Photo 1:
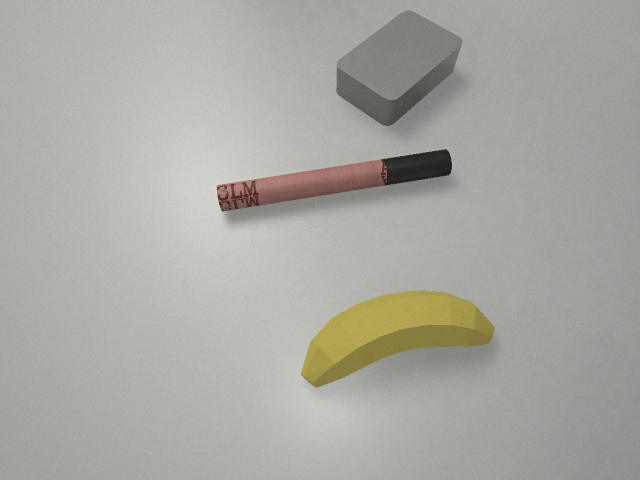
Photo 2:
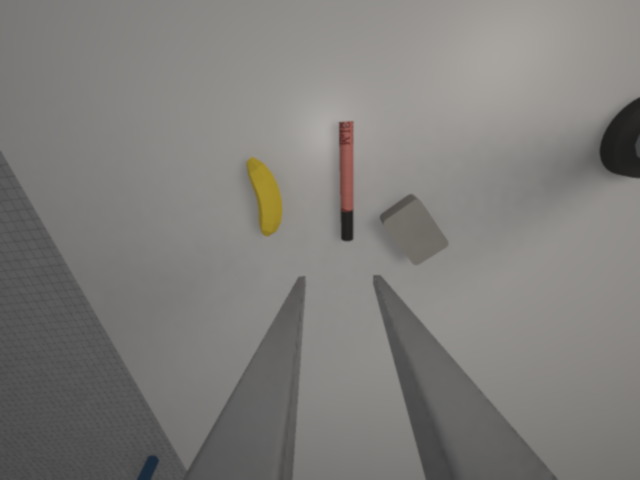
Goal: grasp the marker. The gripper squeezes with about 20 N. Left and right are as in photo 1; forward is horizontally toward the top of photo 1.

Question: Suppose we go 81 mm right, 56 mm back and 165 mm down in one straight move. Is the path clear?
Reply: Yes.
